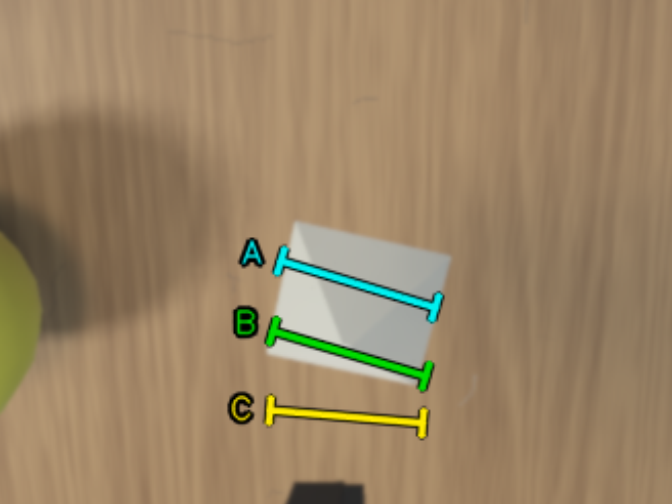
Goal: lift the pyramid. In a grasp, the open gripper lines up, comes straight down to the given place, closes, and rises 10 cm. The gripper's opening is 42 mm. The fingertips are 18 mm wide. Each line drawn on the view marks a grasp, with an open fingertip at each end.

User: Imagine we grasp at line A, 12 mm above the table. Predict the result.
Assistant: It slips out of the fingers as they lift.
